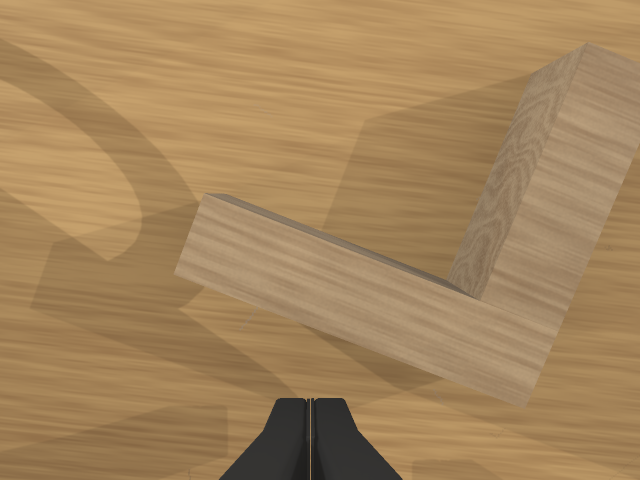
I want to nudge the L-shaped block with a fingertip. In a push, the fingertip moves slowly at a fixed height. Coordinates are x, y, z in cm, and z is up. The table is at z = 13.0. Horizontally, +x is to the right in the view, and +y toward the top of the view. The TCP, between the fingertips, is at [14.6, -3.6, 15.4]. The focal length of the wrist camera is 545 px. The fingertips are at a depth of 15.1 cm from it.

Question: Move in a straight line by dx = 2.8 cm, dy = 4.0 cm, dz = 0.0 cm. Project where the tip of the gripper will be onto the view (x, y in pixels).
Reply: [415, 282]

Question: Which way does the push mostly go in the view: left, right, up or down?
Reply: up

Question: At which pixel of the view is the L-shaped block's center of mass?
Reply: [437, 249]

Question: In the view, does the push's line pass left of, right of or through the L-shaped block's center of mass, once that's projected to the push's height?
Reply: Through it

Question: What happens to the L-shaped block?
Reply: It slides along with almost no turn.
